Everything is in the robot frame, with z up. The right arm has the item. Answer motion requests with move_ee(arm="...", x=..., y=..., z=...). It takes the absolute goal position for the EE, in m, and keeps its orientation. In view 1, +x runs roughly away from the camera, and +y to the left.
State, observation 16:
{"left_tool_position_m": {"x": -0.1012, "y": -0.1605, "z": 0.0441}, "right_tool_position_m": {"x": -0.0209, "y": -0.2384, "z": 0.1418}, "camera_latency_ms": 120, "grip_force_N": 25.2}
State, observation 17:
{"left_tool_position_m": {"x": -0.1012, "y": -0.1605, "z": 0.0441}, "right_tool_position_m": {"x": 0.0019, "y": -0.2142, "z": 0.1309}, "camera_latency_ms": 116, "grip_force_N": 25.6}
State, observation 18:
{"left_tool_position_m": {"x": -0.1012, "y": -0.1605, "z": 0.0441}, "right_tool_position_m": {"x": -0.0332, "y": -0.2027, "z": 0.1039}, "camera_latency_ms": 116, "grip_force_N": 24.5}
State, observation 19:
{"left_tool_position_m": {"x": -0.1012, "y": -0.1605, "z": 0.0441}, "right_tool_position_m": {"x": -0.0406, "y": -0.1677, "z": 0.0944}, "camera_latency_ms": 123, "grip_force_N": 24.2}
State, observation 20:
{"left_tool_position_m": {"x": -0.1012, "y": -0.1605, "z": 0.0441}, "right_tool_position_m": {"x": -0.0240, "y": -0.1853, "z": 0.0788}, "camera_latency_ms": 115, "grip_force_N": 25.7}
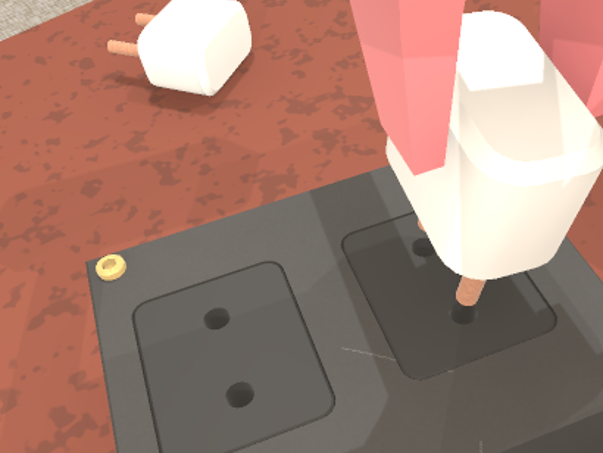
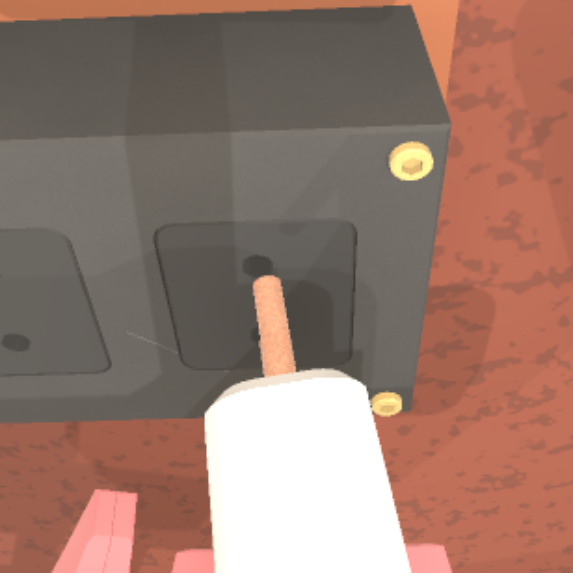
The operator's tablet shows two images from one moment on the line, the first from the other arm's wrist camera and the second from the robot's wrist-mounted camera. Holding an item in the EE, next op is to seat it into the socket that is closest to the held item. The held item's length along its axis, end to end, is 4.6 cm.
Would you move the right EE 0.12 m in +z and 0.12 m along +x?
move_ee(arm="right", x=0.0960, y=-0.1853, z=0.1988)
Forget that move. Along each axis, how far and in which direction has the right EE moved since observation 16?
{"x": -0.0031, "y": 0.0531, "z": -0.0630}
